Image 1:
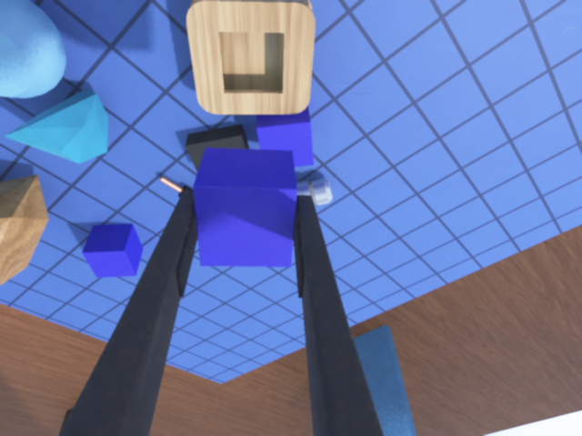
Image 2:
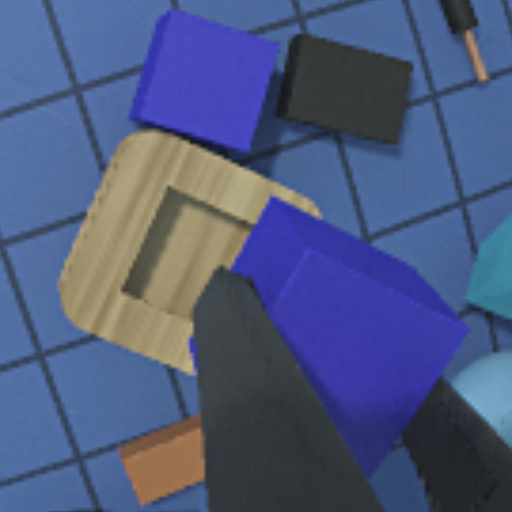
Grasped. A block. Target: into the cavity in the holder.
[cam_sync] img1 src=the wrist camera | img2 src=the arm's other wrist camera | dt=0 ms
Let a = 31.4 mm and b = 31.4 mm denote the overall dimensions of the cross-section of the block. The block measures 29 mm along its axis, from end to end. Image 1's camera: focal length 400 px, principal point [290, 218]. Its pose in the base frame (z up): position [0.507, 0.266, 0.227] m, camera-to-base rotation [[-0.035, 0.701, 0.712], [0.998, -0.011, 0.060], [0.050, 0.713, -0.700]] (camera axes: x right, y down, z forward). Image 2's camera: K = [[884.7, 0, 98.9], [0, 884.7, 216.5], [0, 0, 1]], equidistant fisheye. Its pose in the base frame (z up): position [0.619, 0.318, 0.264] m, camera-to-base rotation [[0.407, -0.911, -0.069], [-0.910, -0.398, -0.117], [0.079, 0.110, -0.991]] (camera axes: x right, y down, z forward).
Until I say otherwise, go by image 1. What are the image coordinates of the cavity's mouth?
[252, 64]
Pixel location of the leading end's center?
[249, 186]
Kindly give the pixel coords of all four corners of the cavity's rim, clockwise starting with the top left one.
[218, 31], [284, 32], [282, 93], [223, 92]
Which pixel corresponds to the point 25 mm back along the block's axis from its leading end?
[246, 223]
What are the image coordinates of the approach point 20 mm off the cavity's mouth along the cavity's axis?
[251, 82]
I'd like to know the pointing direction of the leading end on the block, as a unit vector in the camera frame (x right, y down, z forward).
[-0.05, -0.55, 0.83]
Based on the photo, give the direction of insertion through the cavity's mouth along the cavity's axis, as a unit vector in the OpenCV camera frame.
[-0.05, -0.71, 0.70]
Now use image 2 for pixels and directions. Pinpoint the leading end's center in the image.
[302, 303]
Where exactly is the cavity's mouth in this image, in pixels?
[196, 262]
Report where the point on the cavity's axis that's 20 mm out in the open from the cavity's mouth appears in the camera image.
[210, 274]
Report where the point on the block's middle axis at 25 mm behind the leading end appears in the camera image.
[335, 364]
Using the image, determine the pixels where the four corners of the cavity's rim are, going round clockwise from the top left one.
[167, 185], [270, 232], [222, 335], [119, 292]
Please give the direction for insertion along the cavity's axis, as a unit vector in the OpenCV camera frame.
[-0.08, -0.11, 0.99]
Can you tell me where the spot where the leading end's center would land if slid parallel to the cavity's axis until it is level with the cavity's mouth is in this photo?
[206, 238]
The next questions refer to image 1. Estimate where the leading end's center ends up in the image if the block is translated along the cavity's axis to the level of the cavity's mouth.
[253, 77]
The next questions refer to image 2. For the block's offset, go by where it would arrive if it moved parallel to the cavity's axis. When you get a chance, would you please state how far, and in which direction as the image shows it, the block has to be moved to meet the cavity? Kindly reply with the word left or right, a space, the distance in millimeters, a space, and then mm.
left 3 mm
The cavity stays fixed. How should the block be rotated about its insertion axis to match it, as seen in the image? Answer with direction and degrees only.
counterclockwise 2 degrees
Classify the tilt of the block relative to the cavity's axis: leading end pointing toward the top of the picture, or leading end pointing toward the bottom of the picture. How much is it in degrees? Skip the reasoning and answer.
Up, 11°
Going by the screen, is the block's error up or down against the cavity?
The error is up on the screen.
